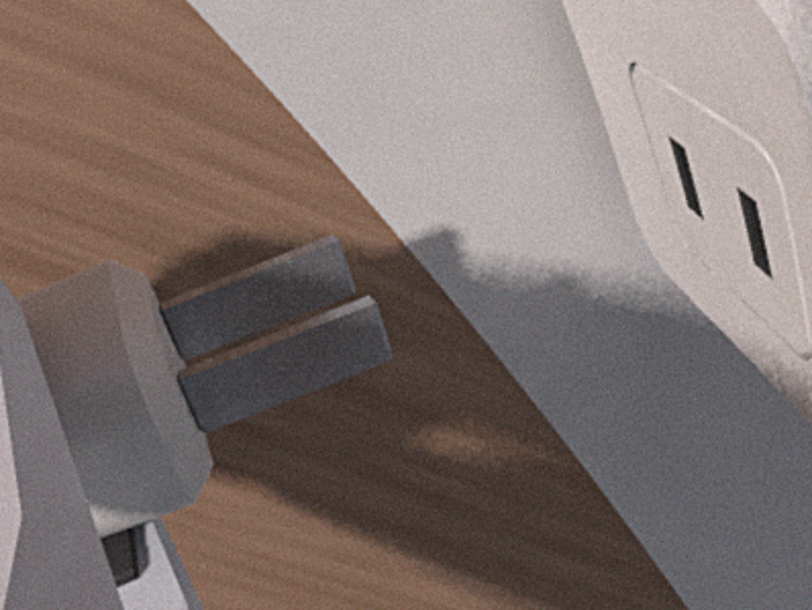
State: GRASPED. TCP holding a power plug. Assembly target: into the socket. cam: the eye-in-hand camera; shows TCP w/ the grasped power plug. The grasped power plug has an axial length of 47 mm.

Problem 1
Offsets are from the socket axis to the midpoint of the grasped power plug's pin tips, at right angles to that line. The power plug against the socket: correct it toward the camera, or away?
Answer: toward the camera
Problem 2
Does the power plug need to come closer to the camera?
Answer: Yes.
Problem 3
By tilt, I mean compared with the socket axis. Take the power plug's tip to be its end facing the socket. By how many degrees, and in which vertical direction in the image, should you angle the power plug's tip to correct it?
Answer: 4° up
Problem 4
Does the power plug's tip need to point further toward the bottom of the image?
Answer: No
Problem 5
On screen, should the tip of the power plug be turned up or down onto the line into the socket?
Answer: up
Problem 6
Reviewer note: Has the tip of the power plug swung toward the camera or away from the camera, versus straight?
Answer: The tip has swung 4° away from the camera.
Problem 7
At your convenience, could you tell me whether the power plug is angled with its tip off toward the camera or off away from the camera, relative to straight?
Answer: Away
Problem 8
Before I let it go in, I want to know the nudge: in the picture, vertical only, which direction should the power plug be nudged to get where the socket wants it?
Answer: Down
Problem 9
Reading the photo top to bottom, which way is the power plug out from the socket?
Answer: Toward the top
